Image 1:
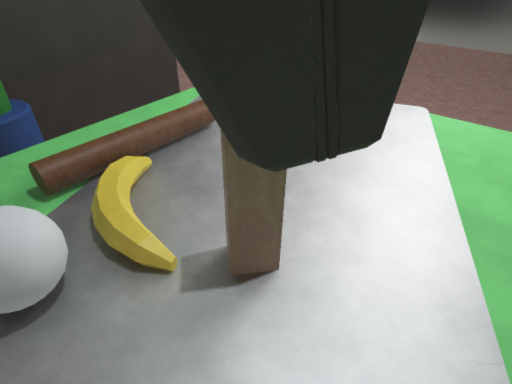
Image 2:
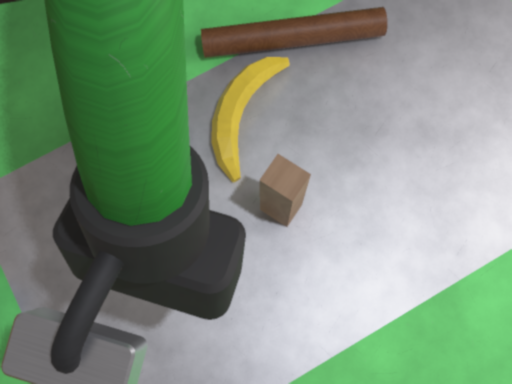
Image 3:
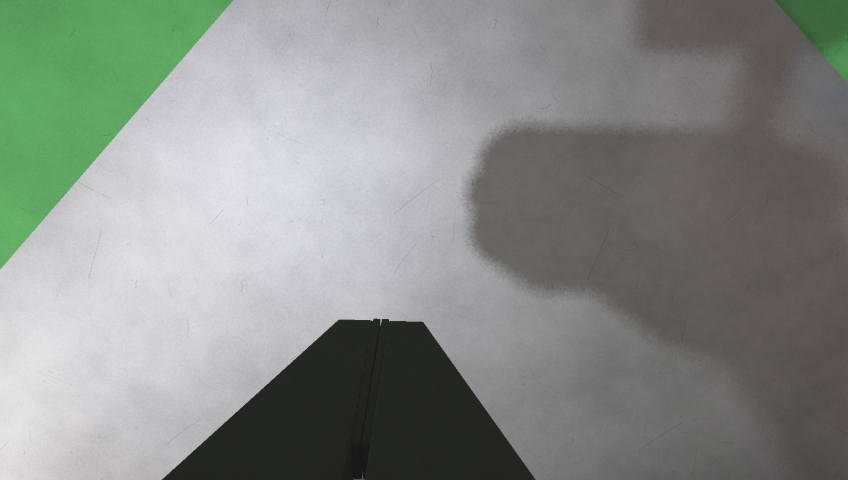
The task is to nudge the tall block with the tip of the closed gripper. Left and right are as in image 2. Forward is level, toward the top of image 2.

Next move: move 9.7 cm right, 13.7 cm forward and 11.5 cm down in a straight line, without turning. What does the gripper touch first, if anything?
The tall block
